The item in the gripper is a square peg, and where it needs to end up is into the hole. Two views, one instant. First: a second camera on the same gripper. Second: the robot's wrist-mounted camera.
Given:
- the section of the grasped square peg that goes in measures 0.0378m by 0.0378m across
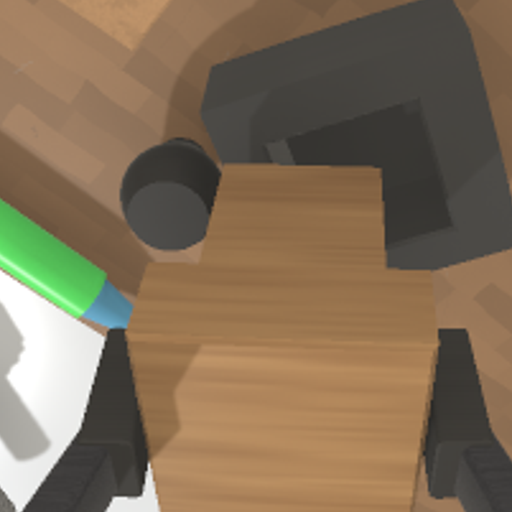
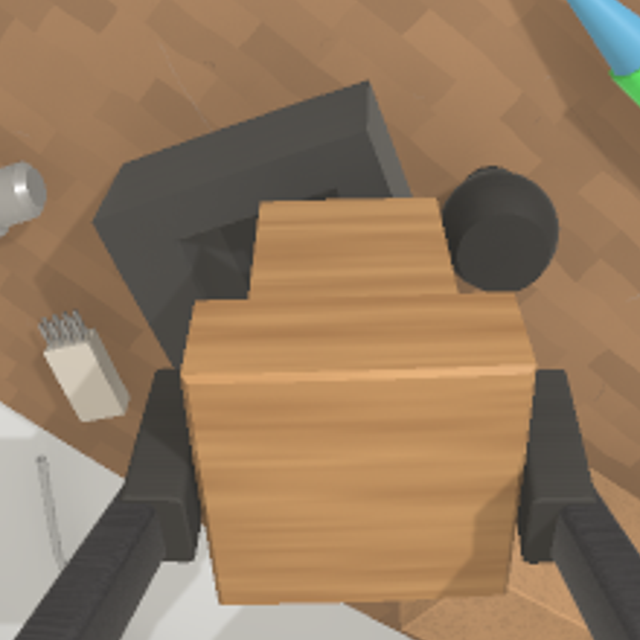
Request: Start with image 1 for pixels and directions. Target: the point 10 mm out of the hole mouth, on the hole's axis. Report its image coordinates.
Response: x=365, y=208
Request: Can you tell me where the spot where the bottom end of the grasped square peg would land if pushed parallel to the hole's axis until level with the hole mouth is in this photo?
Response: x=302, y=214
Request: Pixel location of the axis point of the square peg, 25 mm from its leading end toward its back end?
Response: x=296, y=291
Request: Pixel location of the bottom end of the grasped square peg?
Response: x=302, y=230
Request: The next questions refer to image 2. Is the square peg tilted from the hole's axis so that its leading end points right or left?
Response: Left
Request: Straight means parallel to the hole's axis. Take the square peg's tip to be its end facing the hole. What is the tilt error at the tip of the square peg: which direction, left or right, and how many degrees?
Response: Left, 3°
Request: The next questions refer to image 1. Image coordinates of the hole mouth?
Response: x=363, y=188
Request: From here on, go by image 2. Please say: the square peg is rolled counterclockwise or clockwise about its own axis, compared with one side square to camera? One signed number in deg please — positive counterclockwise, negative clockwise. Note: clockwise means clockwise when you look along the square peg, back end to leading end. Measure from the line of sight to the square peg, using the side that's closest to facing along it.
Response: -2
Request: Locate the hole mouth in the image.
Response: x=285, y=286
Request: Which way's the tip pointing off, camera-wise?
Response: Away from the camera.
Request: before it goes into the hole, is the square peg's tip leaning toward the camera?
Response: no
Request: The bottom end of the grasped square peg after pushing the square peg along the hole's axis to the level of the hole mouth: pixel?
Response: x=350, y=257
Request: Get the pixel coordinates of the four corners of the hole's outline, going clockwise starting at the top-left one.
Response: x=177, y=242, x=333, y=192, x=389, y=328, x=243, y=368
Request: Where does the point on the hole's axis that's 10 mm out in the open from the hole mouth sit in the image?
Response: x=281, y=309
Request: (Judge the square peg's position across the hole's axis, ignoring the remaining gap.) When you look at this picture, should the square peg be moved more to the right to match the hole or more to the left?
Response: left
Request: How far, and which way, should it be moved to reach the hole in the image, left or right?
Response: 14.5 mm left
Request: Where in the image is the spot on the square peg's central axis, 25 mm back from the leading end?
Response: x=352, y=338
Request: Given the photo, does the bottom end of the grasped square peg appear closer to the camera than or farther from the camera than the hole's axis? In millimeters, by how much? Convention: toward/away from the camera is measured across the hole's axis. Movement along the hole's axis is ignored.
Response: 9.8 mm closer
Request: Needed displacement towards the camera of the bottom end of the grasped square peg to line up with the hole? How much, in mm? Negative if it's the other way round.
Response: -9.8
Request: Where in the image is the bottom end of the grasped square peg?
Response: x=349, y=274
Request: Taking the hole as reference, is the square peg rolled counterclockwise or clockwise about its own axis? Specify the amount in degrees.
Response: 19° clockwise
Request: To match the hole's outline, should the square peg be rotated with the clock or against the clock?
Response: against
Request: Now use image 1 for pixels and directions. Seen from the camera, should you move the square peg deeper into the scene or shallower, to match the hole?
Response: Shallower
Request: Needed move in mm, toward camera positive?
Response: 6.7 mm
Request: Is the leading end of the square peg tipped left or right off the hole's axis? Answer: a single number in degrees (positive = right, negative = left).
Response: 3
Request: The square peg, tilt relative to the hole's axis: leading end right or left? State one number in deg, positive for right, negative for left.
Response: 3
